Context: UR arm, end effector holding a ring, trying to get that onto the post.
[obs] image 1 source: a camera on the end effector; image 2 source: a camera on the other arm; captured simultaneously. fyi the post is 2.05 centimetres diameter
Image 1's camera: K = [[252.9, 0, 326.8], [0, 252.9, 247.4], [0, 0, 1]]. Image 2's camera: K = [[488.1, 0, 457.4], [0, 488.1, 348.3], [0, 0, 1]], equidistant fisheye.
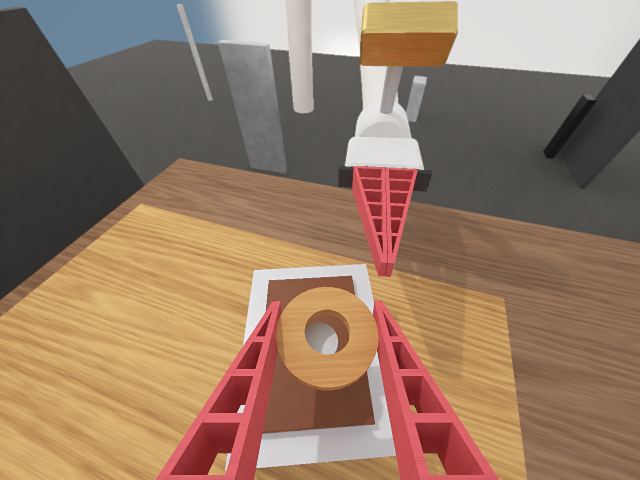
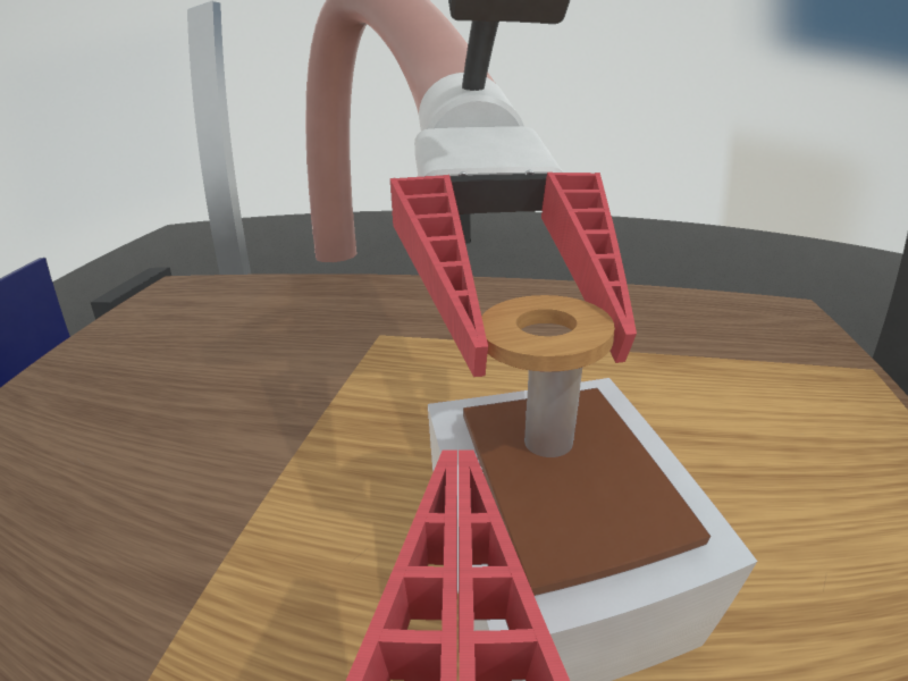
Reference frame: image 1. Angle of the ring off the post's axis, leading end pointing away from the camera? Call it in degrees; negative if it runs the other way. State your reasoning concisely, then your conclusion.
If it were straight, the ring would be seen about 21° from end-on
It's seen about 21° from end-on
Its top leans 21 - 21 = 0°
Answer: 0

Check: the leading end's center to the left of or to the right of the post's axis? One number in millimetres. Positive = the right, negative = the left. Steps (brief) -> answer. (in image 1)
Leading end at x=327, y=335, post at x=318, y=341
Gap along the axis ≈ 7.6 mm
Pushed straight on, it lands at x=327, y=341
Its miss has a component of 8.8 px to the right
Scale that way ≈ 1.92 px/mm
Offset = 8.8 / 1.92 = 4.6 mm
Answer: 4.6

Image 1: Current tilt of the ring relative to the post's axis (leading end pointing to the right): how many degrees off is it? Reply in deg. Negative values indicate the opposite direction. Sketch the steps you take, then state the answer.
Leading end at x=327, y=335
10 mm back along its center line: x=327, y=327
If it were straight, that would be at x=327, y=327
The difference has a component of 0.9 px to the right
At about 2.13 px/mm, that's 0.9 / 2.13 = 0.4 mm
Its top leans asin(0.4 / 10) = 2° that way, so its leading end points to the left
Answer: -2
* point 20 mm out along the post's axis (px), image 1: x=317, y=325
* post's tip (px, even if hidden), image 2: x=556, y=353
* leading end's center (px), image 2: x=546, y=336
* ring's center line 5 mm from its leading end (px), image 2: x=546, y=324
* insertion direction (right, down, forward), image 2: [0.03, 0.88, 0.47]
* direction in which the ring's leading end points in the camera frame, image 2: [0.07, 0.87, 0.48]
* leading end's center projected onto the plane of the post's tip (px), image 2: x=545, y=355

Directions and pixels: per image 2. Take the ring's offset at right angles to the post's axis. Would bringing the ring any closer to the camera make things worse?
Yes

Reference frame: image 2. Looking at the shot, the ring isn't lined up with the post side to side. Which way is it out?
Left

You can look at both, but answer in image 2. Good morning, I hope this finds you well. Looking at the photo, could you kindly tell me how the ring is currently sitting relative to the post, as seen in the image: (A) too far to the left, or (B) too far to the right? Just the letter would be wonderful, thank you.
A
